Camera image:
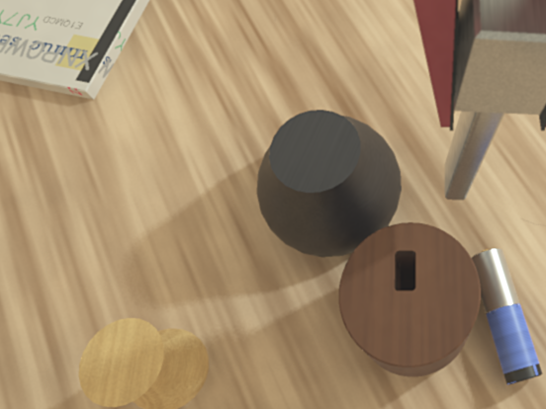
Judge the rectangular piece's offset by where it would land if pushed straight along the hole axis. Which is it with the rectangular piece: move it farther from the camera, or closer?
Move it closer to the camera, 25.3 mm.
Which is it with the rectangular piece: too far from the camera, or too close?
Too far from the camera, 25.3 mm.
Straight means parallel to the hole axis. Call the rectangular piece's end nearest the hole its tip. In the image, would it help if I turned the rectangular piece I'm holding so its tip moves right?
Yes
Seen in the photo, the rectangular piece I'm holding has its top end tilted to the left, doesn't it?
No
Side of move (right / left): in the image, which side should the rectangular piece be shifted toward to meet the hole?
Left
